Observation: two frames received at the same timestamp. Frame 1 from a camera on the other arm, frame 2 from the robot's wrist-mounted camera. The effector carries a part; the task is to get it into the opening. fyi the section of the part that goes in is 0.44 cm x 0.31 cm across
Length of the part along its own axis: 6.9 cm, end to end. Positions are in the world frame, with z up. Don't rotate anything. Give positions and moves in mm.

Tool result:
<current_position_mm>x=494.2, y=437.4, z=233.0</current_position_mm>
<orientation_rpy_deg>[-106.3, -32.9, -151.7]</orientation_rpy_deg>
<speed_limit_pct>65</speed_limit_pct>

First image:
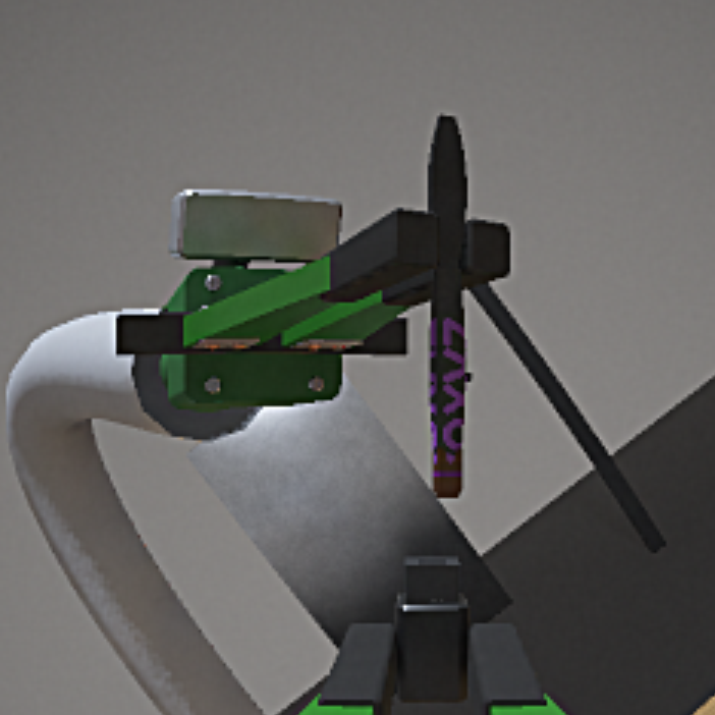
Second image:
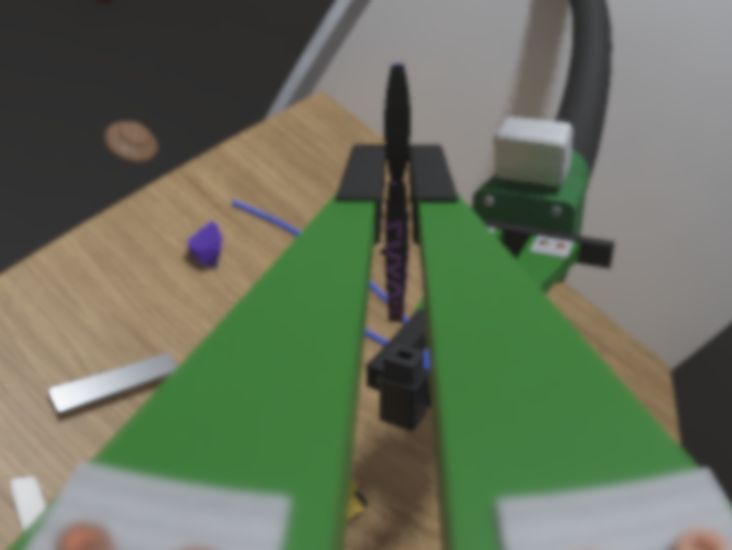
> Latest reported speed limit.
65%
